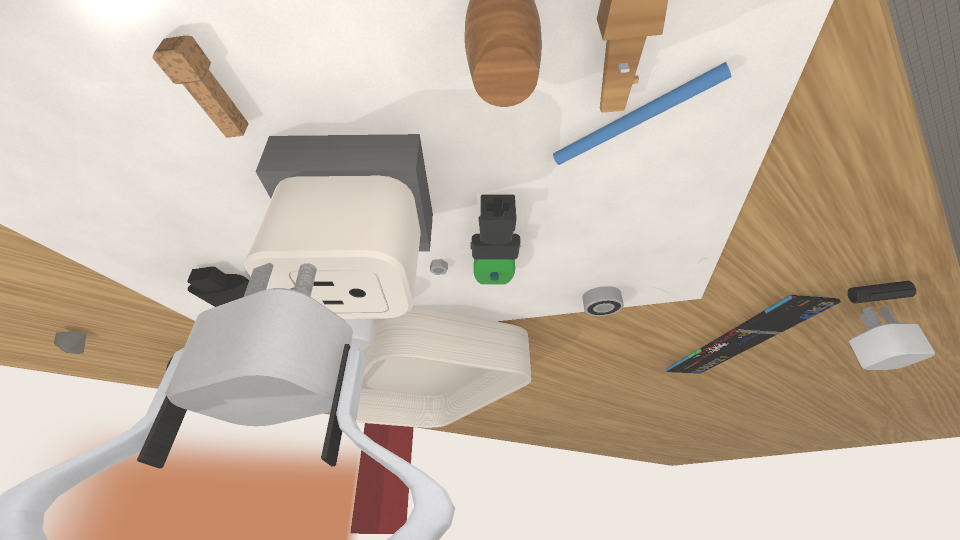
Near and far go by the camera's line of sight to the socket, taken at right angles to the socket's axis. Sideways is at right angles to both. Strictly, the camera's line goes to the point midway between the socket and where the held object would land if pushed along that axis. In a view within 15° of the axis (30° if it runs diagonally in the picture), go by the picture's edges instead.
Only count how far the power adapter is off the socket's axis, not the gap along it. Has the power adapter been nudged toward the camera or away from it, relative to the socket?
Toward it

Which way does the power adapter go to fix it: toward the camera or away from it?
Away from the camera, 23.6 mm.

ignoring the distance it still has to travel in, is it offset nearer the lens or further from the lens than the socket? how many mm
nearer the lens, 23.6 mm

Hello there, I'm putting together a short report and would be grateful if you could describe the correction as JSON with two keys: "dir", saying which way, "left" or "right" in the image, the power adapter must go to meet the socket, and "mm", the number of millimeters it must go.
{"dir": "right", "mm": 16.5}

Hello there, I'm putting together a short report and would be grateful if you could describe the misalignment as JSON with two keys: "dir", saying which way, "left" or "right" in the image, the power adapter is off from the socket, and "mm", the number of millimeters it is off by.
{"dir": "left", "mm": 16.5}

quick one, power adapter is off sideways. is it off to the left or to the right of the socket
to the left

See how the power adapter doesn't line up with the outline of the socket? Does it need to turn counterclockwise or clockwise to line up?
clockwise

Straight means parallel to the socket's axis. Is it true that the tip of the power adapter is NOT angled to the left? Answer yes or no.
no
